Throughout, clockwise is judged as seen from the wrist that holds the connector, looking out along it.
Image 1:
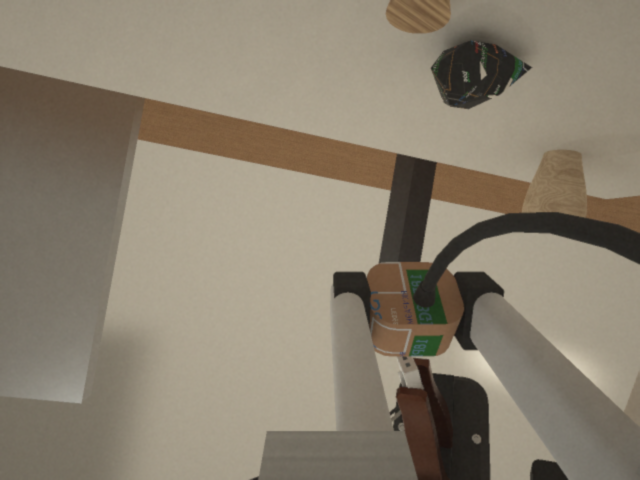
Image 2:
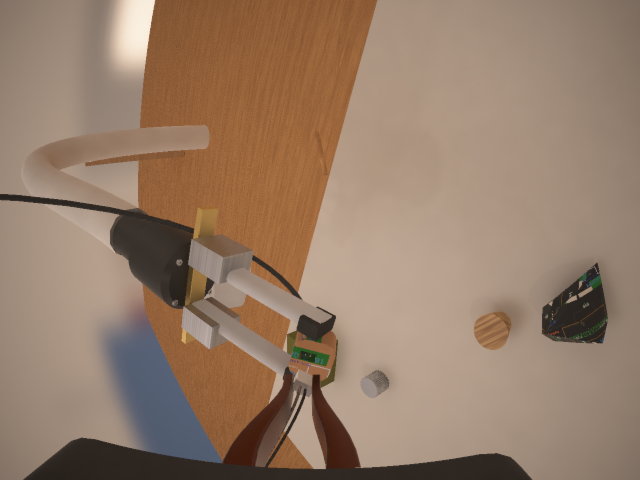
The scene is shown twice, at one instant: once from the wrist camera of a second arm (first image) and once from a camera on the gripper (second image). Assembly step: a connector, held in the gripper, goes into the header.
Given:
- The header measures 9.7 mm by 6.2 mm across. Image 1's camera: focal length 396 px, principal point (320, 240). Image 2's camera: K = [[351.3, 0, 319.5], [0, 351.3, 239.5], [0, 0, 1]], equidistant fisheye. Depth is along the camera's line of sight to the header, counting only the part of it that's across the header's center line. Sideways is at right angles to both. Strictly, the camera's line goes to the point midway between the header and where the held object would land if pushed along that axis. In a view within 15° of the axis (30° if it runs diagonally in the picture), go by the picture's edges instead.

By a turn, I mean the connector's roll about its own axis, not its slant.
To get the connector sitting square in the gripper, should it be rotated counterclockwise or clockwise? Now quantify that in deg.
counterclockwise, 28 deg
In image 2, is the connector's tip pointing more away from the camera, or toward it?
away
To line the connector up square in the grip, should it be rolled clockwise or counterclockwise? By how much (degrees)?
counterclockwise, 28 deg
